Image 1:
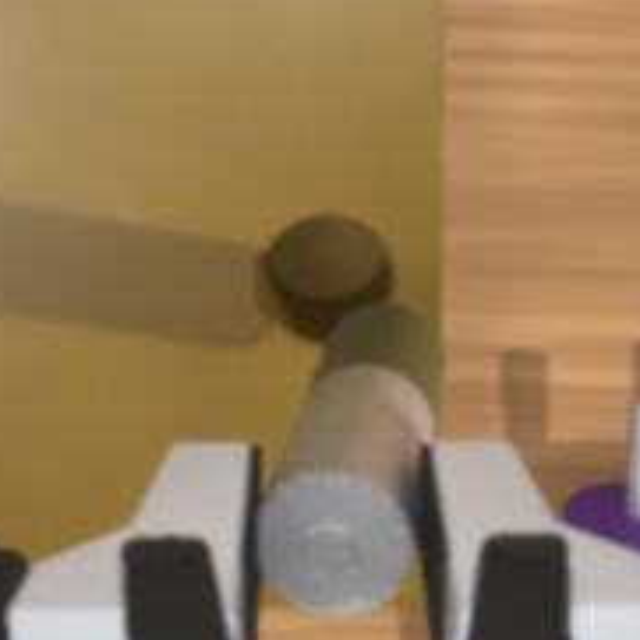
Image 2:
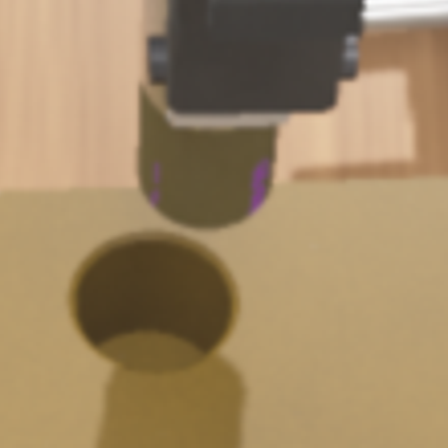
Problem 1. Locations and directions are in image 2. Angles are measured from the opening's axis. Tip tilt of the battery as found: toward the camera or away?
As found, the tip is tilted 8° away from the camera.
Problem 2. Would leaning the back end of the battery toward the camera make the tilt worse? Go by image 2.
Yes
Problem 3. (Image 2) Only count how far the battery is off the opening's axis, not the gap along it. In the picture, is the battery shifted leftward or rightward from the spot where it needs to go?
It's shifted rightward.
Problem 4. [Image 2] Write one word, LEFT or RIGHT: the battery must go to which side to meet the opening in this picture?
LEFT
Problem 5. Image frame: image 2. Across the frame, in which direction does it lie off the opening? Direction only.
right
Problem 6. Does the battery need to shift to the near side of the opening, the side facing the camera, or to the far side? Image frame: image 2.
near
